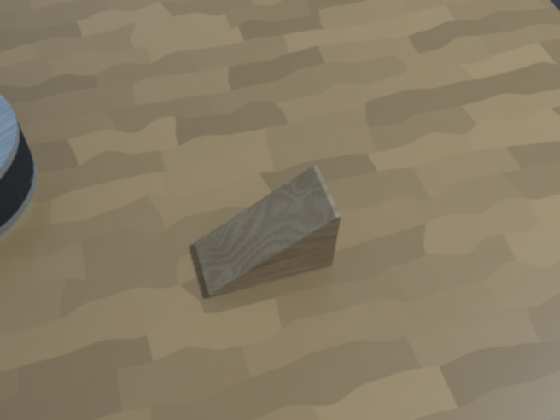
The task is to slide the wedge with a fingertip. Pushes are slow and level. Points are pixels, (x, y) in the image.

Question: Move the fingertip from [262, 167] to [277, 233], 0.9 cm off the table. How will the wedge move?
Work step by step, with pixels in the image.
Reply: In the image, it goes mostly down.
The center of mass is at [280, 235]. Projected to the push's height, it's at [280, 240].
The push's line passes through the center of mass.
Pushing down, through the center of mass, slides it with almost no turn.
Answer: It slides along with almost no turn.
